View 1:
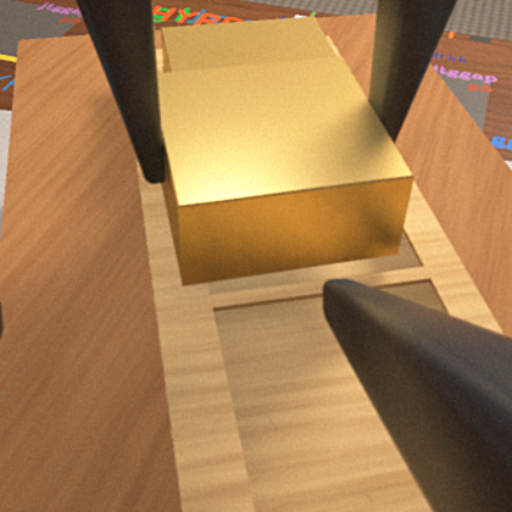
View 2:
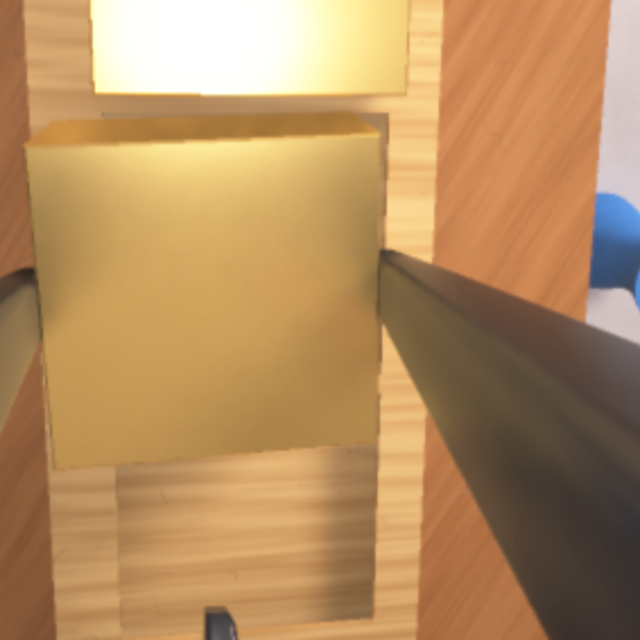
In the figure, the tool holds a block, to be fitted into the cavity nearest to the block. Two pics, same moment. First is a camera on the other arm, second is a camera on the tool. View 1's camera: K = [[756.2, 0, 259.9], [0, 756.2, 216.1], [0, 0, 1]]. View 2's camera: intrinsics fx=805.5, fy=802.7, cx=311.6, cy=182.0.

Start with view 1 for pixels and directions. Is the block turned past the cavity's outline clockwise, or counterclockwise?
counterclockwise
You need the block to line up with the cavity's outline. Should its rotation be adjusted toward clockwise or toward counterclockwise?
It should be adjusted toward clockwise.
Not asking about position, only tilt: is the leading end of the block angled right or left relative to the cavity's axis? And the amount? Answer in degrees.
left, 0.9 degrees
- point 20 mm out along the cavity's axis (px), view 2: (256, 282)
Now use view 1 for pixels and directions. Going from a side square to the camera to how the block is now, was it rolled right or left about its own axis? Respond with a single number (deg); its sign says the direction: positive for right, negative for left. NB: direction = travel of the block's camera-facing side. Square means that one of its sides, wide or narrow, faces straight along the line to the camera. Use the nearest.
+15.2
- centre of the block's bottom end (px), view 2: (211, 256)
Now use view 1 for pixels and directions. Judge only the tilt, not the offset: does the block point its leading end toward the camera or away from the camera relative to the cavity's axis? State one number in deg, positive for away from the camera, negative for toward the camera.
+2.2
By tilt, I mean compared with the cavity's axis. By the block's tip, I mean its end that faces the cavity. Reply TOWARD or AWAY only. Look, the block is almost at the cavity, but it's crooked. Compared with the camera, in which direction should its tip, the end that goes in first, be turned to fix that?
TOWARD
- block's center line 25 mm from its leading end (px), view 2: (213, 306)
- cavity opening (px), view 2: (249, 250)
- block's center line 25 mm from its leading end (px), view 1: (271, 120)
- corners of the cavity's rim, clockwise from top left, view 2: (102, 112), (389, 112), (381, 374), (111, 386)
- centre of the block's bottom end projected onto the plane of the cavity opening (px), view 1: (266, 212)
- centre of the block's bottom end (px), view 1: (267, 199)
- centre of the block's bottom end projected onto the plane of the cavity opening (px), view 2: (210, 249)
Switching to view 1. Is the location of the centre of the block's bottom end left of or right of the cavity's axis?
left
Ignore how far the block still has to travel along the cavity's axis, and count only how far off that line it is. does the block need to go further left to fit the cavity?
no
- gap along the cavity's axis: 4.5 mm
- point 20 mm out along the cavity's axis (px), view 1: (297, 149)
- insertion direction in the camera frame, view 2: [-0.13, -0.19, 0.97]
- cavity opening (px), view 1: (294, 210)
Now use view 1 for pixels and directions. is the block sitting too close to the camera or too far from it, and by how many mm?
too close to the camera, 1.4 mm
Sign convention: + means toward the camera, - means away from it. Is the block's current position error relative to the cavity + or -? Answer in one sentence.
The error is +.
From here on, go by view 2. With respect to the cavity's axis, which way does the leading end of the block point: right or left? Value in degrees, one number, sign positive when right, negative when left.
-0.1
